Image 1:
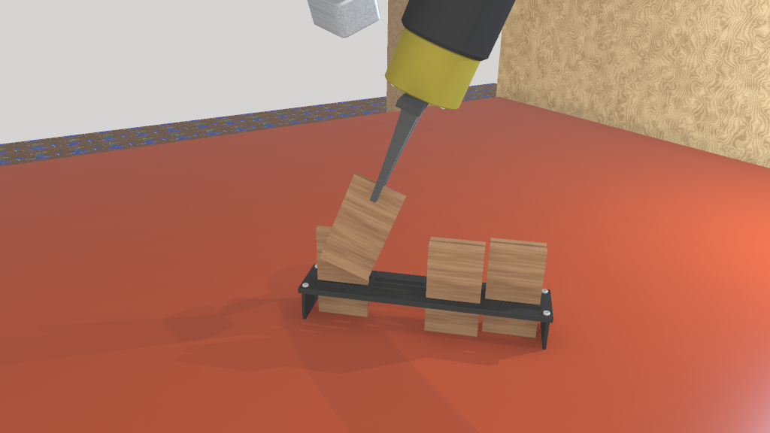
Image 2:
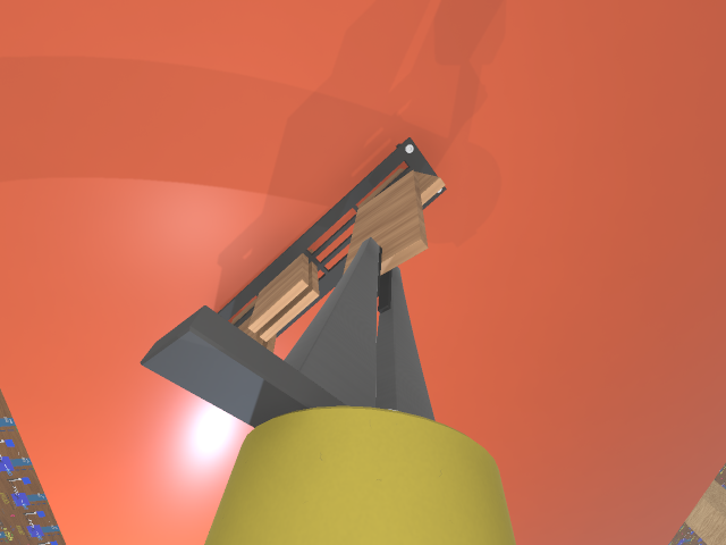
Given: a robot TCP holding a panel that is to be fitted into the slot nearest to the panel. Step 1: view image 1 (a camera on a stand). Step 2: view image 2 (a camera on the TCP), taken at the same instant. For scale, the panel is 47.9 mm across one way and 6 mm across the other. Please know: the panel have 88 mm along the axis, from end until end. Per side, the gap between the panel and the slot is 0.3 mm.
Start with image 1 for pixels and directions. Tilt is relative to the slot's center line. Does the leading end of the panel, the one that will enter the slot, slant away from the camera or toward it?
away

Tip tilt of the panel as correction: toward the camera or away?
As correction, the tip should be tilted 3° toward the camera.

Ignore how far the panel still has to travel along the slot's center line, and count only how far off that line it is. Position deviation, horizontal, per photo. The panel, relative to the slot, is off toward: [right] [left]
Right

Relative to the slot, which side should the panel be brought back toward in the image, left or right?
Left

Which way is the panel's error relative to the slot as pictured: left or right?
Right

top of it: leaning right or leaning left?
right
